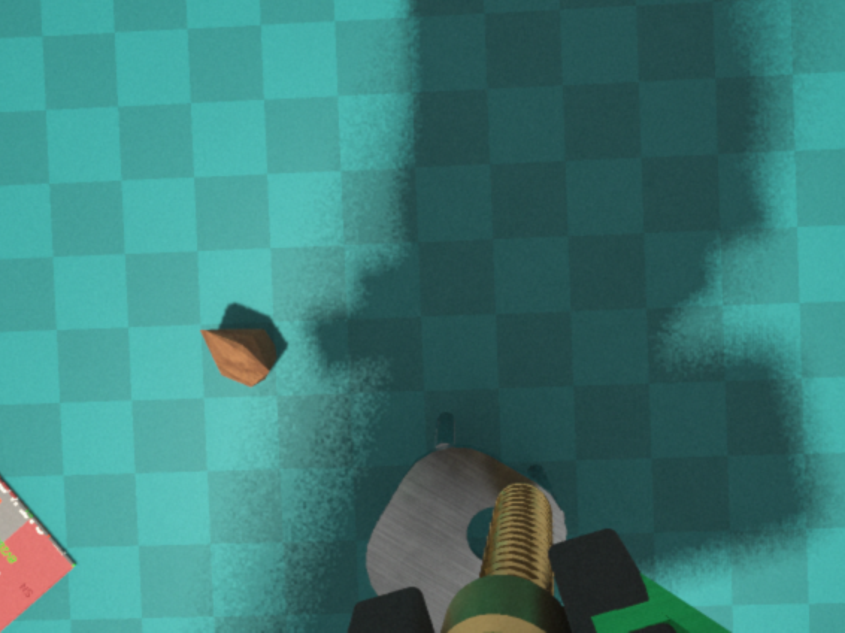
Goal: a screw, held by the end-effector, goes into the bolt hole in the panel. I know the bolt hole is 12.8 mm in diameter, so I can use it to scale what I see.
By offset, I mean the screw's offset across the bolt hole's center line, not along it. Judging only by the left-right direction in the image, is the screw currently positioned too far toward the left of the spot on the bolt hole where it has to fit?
No

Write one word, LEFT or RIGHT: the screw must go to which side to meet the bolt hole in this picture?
LEFT

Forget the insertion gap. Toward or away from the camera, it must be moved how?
Away from the camera

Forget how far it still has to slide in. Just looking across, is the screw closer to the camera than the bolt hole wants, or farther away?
closer

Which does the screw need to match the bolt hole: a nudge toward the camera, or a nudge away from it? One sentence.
It needs a nudge away from the camera.

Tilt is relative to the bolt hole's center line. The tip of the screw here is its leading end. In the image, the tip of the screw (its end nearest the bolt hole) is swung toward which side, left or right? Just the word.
right

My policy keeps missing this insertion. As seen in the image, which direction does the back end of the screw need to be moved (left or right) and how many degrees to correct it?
Right, 11 degrees
